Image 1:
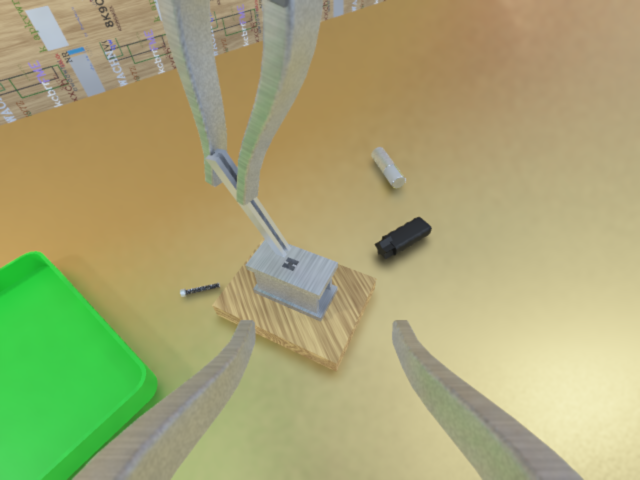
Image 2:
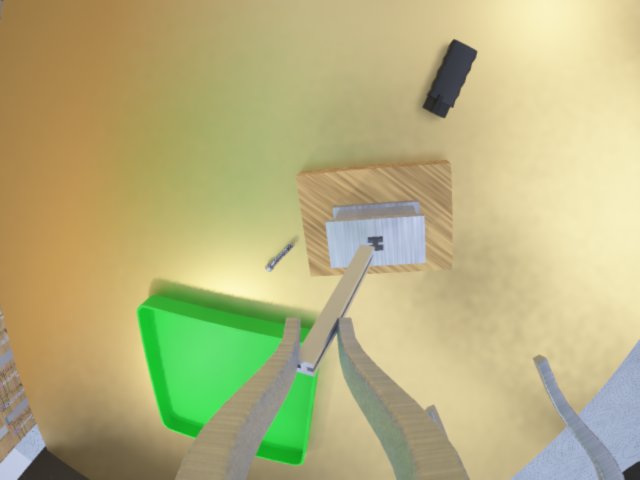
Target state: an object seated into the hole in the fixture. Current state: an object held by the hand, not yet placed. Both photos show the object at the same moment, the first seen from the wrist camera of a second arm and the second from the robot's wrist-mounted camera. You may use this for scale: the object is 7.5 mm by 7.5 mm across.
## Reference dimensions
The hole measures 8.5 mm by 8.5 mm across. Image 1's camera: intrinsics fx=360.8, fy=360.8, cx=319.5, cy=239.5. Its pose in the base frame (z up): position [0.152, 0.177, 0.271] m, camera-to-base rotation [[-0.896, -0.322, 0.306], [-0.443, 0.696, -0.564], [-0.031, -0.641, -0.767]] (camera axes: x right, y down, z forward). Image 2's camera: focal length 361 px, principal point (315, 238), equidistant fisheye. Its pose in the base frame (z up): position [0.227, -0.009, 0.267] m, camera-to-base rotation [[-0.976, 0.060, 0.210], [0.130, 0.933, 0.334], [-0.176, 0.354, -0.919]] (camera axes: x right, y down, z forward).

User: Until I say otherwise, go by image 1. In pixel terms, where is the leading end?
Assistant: (283, 251)
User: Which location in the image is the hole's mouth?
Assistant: (290, 264)
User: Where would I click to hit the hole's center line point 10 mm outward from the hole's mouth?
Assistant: (289, 254)
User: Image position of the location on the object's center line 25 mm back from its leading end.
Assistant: (266, 226)
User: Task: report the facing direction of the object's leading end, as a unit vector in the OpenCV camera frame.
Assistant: [0.32, 0.58, 0.74]
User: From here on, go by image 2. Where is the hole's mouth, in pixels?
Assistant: (375, 243)
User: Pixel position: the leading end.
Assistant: (367, 251)
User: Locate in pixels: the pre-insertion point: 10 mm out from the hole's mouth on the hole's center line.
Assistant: (375, 250)
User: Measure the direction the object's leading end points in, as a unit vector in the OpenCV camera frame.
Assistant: [0.39, -0.50, 0.77]
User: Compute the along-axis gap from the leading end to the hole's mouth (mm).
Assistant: 11.2
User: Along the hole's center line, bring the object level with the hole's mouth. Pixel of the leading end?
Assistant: (368, 243)
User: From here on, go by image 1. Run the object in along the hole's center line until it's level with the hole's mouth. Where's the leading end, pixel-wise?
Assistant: (285, 261)
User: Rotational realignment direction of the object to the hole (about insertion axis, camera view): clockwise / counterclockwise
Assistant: counterclockwise
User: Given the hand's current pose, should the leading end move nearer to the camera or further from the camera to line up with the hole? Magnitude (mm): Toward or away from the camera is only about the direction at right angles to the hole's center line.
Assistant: 2.7 mm nearer
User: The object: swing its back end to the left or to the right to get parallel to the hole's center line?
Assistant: Right
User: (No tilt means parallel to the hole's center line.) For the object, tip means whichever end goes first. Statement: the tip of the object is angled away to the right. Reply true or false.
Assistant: true
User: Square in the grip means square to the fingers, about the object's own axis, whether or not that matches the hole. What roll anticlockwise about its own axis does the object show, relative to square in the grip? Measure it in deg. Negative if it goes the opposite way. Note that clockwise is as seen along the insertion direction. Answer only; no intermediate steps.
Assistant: 4
